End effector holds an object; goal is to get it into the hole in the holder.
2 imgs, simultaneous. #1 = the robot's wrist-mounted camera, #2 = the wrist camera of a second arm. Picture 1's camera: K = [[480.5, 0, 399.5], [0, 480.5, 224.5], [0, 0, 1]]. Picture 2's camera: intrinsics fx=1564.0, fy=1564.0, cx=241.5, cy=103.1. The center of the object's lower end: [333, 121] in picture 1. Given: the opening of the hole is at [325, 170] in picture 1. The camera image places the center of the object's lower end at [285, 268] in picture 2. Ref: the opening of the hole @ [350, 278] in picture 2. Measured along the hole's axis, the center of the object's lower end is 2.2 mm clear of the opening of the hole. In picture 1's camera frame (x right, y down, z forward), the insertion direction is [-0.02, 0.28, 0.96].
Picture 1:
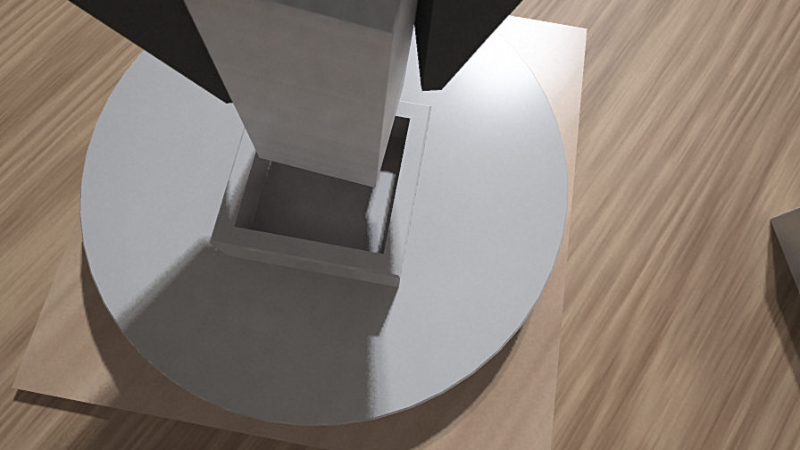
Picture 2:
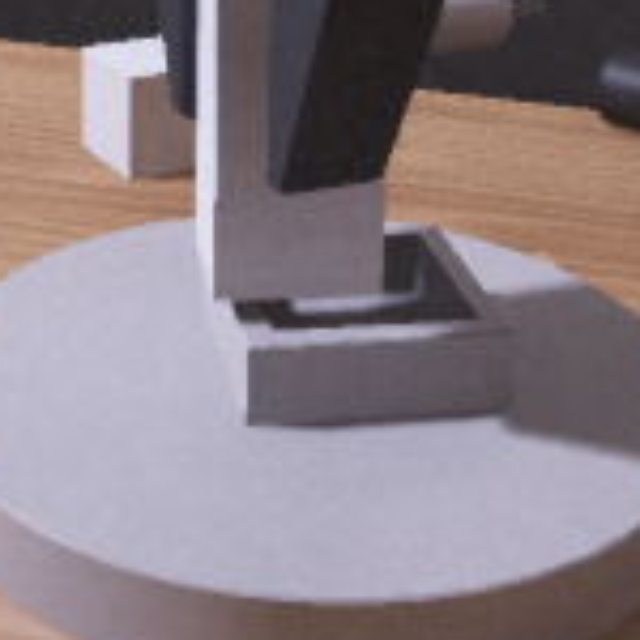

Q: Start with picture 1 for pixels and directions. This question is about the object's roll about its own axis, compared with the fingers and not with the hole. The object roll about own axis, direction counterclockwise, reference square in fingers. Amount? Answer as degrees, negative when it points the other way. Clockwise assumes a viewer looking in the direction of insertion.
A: -18.4

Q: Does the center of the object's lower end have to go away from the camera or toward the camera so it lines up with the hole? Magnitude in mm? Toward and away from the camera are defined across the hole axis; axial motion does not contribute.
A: Toward, 8 mm

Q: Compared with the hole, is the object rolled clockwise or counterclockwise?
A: Clockwise

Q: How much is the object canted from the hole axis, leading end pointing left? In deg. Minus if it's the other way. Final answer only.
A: 3.6

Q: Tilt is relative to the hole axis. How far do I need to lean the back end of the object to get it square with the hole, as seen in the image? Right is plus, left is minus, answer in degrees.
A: -3.6°

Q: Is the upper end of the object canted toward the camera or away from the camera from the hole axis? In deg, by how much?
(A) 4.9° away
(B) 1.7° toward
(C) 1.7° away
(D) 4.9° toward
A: B
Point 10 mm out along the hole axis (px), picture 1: [317, 147]
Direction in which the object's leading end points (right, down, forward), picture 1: [-0.09, 0.27, 0.96]
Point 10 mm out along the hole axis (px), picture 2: [354, 211]
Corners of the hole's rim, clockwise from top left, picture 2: [233, 242], [419, 232], [480, 319], [271, 331]
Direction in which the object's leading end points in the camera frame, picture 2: [-0.01, 0.96, 0.26]
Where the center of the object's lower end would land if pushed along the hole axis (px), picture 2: [284, 283]
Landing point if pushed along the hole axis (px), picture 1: [335, 126]
